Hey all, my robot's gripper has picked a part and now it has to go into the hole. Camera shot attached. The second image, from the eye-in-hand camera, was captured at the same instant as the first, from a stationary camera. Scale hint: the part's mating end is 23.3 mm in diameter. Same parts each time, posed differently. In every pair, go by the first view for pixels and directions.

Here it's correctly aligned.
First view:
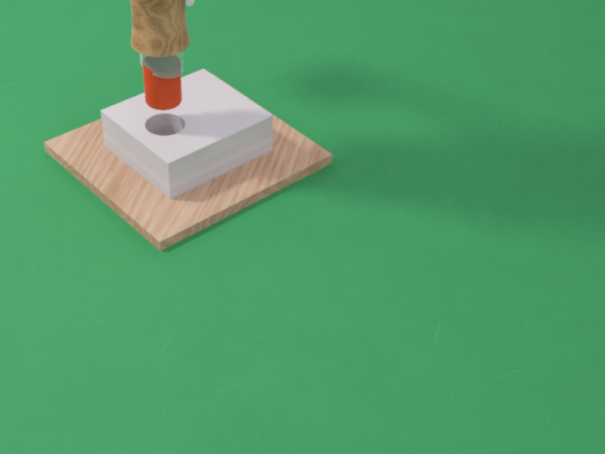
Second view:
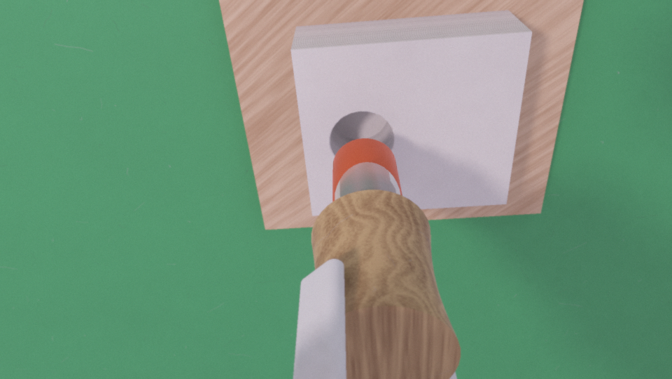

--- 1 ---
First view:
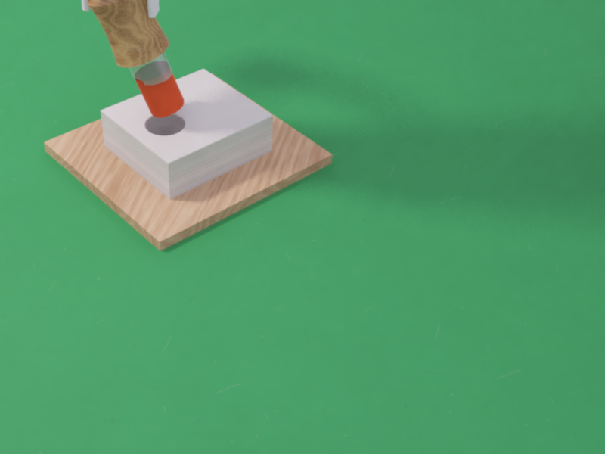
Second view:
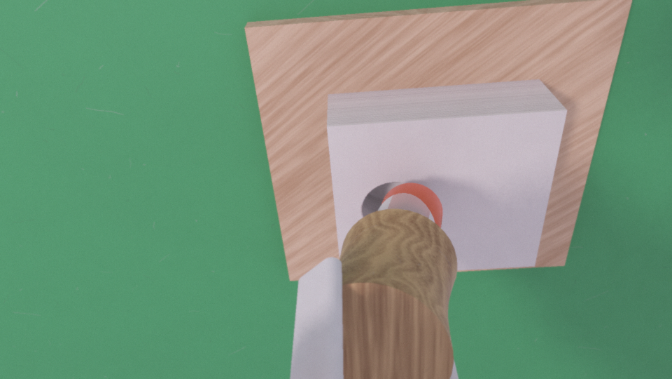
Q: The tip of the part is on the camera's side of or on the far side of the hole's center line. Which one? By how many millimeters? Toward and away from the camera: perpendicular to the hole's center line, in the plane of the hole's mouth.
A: Far side, 7.4 mm

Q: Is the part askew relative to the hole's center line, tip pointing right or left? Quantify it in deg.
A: Right, 19°

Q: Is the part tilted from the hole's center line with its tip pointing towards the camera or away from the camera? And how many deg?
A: Towards, 5°

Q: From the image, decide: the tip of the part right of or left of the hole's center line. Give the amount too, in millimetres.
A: Right, 2.6 mm

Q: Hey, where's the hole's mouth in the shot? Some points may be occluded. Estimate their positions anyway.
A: [165, 124]

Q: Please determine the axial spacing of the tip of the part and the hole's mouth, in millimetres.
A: 7.6 mm

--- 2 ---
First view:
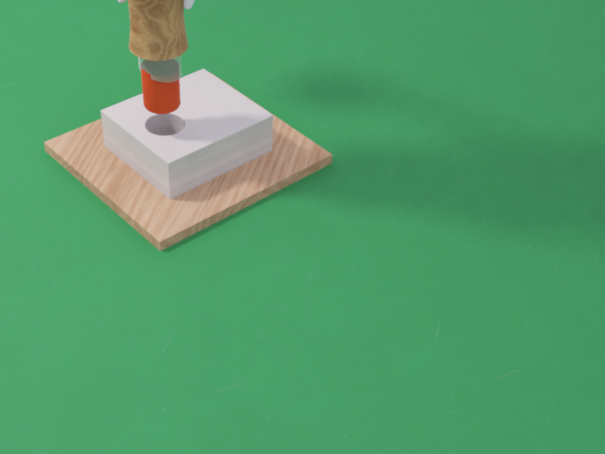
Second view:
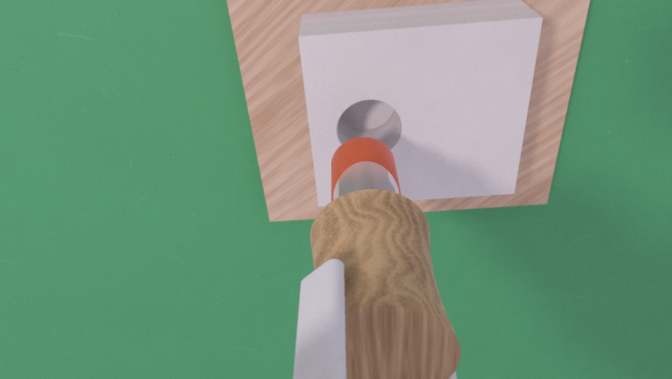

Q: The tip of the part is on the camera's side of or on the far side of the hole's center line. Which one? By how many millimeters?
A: Camera's side, 5.2 mm

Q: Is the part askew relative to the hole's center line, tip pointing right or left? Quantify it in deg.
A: 0°

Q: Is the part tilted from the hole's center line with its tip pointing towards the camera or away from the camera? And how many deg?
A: 0°

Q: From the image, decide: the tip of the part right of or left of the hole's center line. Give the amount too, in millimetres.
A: Left, 1.1 mm

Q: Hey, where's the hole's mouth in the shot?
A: [165, 124]

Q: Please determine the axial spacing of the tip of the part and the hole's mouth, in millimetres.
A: 18.4 mm

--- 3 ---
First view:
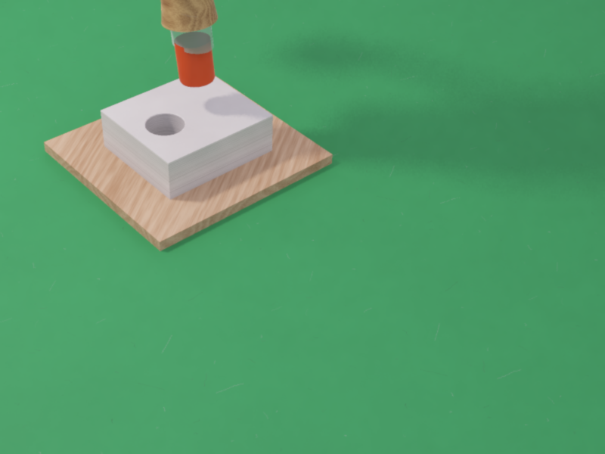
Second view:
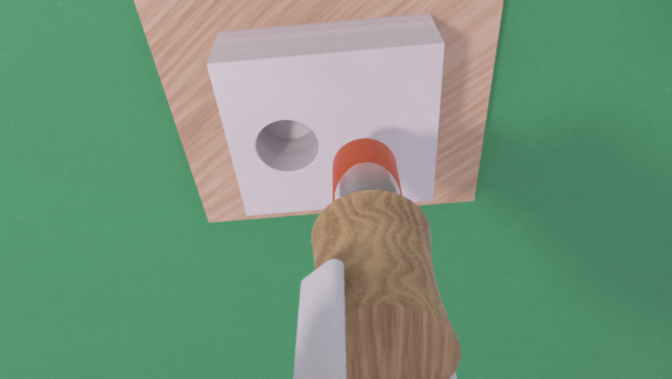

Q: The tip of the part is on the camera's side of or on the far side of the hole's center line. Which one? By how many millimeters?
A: Far side, 20.2 mm

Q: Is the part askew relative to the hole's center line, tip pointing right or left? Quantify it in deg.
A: Right, 5°

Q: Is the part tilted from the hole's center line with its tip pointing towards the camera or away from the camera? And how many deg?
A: Towards, 4°

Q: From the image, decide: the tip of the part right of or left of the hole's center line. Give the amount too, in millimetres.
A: Right, 22.1 mm

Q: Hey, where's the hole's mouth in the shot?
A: [165, 124]

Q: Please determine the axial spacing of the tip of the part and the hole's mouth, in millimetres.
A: 20.5 mm

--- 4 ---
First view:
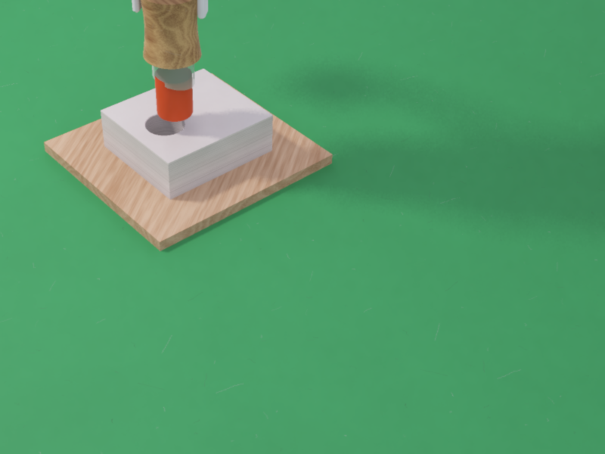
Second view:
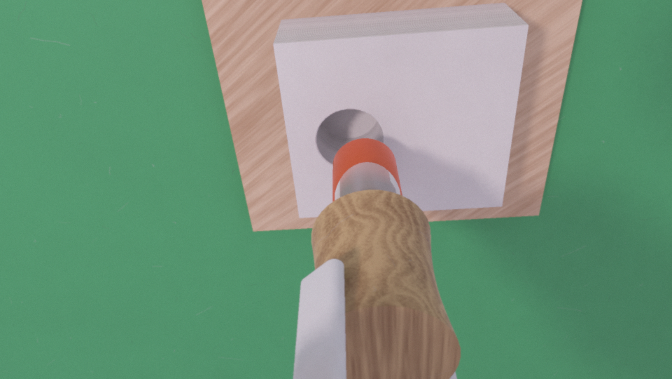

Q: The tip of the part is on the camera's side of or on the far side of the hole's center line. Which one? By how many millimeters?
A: Camera's side, 1.5 mm

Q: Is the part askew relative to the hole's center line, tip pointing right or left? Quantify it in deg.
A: 0°

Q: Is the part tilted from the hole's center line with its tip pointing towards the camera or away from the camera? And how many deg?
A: 0°

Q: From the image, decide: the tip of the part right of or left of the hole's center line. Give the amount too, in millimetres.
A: Right, 6.8 mm

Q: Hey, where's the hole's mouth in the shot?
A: [165, 124]

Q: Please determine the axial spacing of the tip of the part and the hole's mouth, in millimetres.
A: 9.8 mm
